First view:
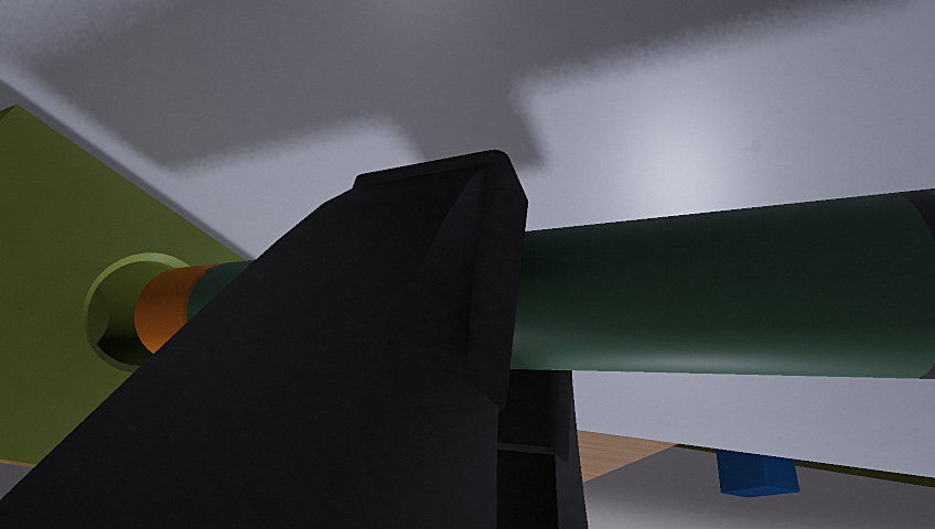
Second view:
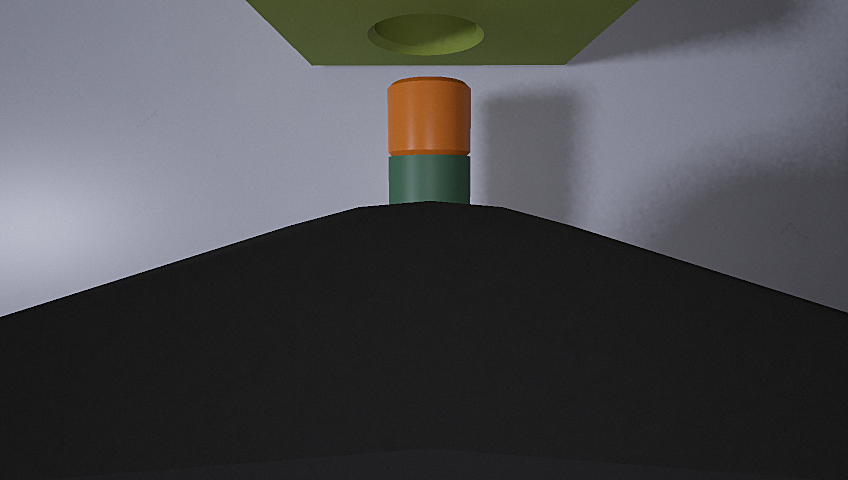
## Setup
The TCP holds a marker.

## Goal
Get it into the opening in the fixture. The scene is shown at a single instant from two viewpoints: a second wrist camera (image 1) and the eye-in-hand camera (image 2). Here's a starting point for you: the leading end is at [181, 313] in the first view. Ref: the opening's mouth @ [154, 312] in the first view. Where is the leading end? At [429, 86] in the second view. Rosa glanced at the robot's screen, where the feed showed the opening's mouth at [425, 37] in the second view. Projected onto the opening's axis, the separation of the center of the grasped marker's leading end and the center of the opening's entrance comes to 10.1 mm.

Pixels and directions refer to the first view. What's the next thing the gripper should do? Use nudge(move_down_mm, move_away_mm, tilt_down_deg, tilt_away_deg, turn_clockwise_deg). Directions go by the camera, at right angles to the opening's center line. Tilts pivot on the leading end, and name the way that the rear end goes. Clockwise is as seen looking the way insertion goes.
nudge(-0.5, 1.0, 0, 0, 0)
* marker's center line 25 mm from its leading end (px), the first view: [276, 309]
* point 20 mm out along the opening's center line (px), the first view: [222, 309]
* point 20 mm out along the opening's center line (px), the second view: [426, 134]
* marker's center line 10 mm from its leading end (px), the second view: [429, 134]
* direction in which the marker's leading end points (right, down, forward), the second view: [-0.01, -0.99, -0.13]
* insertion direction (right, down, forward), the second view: [0.00, -0.99, -0.13]
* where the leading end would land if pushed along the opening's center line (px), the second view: [428, 35]
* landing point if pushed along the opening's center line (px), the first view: [149, 315]
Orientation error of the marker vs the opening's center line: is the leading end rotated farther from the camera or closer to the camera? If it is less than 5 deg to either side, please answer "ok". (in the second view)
ok
